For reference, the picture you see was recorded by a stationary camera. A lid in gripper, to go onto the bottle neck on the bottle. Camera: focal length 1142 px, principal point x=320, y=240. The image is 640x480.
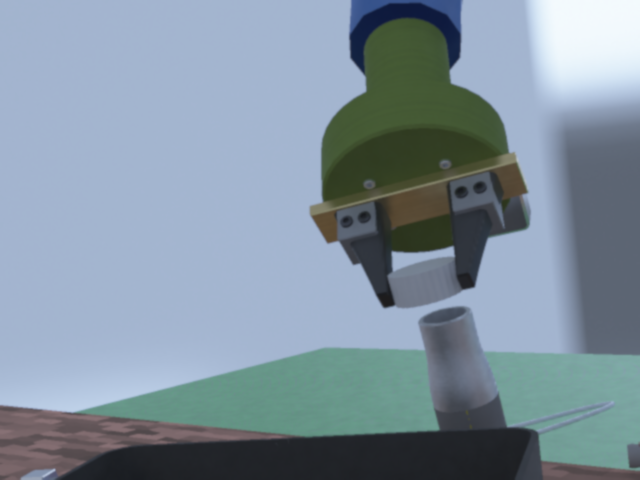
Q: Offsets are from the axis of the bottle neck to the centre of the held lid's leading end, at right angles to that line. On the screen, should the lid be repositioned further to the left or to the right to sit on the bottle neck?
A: It should be repositioned further to the right.
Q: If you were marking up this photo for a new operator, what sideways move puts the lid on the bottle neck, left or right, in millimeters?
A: Right, 4 mm
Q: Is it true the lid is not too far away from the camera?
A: Yes
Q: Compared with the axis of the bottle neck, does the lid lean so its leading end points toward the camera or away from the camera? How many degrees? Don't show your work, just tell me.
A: Toward, 4°
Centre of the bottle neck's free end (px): x=444, y=315
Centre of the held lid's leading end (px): x=429, y=297
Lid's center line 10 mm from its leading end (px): x=423, y=274
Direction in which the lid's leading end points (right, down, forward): [0.27, 0.96, 0.11]
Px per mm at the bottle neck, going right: 2.4
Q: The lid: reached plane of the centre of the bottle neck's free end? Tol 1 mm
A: No
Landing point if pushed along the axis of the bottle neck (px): x=435, y=320
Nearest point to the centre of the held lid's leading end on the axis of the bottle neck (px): x=438, y=292
